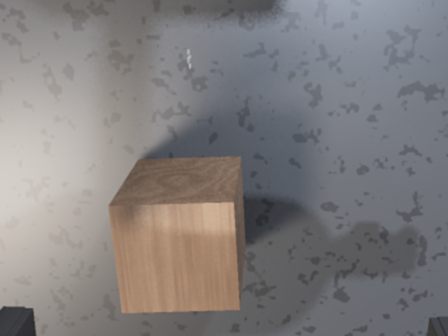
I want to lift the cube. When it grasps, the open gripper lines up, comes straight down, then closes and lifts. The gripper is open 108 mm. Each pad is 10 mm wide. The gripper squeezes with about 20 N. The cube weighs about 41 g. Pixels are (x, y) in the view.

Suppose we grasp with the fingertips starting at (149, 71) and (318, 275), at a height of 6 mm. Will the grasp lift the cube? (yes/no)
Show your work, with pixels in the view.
Way in: clear.
The fingers overlap it by 35 mm from their tips.
They only catch its edge, so the first finger pushes it aside.
Answer: no
